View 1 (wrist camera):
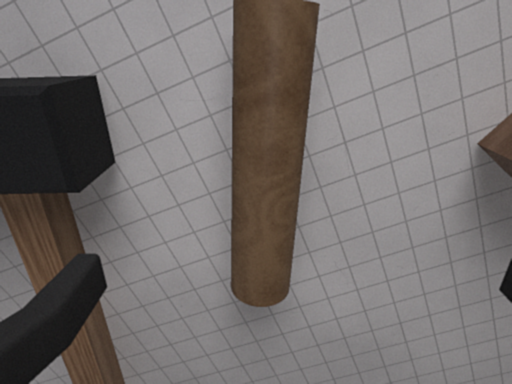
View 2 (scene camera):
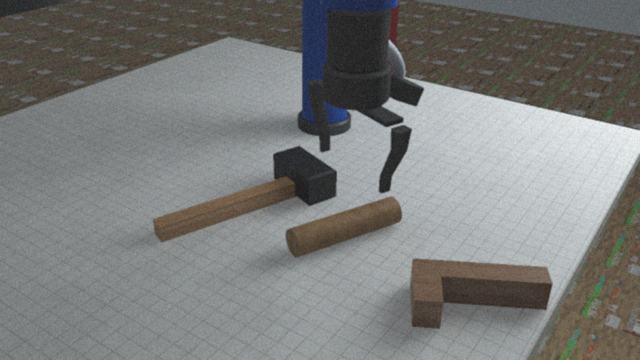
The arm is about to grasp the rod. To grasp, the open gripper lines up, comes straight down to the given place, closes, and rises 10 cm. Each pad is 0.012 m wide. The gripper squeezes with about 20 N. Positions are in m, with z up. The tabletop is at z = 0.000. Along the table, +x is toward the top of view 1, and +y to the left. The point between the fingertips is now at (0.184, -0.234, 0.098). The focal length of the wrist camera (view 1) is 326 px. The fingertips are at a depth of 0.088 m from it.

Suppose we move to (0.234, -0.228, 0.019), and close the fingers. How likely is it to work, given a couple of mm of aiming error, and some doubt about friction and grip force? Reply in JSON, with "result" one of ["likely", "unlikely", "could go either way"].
{"result": "likely"}

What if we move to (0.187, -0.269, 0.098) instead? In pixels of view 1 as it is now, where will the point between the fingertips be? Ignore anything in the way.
(435, 266)

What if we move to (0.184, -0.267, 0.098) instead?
(425, 274)

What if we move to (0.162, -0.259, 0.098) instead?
(381, 333)
